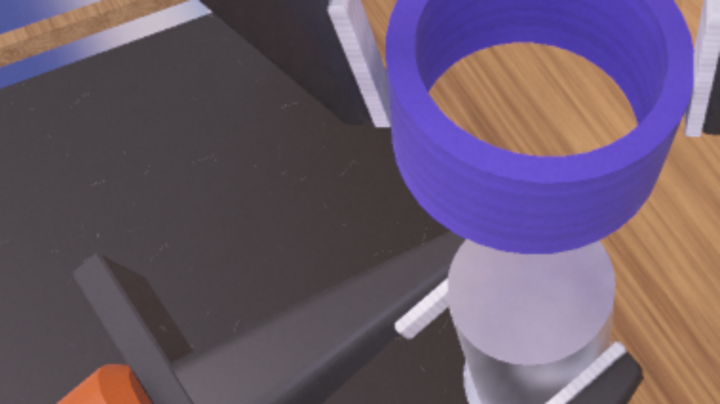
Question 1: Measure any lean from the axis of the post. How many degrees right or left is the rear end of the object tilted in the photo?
7° right.
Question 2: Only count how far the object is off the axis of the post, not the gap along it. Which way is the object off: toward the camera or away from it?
Away from the camera, 10 mm.
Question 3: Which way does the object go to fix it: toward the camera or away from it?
Toward the camera, 10 mm.
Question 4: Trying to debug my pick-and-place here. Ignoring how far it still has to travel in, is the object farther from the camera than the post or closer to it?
Farther
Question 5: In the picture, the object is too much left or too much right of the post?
Too much right
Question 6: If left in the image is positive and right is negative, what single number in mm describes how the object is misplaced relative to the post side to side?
-2 mm
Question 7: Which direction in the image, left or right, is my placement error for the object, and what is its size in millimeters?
Right, 2 mm
